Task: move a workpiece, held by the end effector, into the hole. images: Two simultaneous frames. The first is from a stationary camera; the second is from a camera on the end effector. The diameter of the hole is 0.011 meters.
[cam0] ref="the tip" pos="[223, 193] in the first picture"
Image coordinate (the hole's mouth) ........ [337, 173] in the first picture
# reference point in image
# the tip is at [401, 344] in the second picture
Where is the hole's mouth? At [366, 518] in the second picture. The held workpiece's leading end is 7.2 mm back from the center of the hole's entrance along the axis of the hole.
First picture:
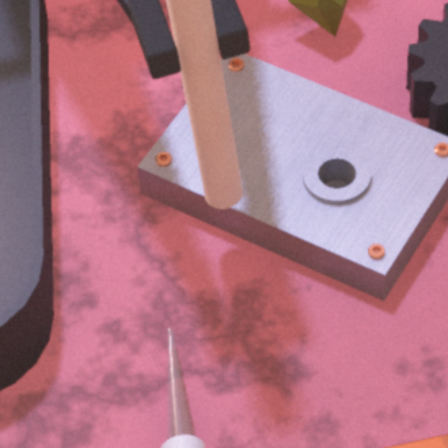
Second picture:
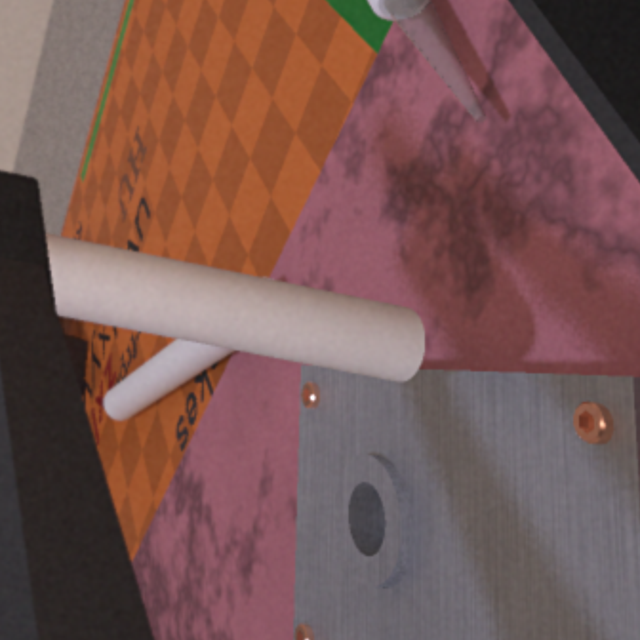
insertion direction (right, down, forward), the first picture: [-0.02, 0.66, 0.75]
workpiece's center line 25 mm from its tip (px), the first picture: [213, 137]

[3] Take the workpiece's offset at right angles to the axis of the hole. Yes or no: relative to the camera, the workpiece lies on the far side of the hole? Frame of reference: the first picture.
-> No

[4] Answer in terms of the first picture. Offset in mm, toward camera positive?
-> 11.5 mm
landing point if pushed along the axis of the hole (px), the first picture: [224, 209]

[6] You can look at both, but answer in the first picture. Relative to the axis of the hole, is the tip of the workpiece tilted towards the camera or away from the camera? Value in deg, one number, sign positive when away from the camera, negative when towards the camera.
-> 1

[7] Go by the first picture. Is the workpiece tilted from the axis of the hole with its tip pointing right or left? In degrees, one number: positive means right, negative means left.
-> 4
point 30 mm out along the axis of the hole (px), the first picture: [337, 105]

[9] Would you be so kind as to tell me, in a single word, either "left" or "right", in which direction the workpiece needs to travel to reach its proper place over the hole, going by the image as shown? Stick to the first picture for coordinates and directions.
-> right

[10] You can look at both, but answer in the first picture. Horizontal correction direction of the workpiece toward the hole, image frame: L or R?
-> R
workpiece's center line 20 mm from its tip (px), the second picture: [271, 318]
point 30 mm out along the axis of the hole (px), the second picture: [184, 497]
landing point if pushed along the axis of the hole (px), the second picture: [448, 350]
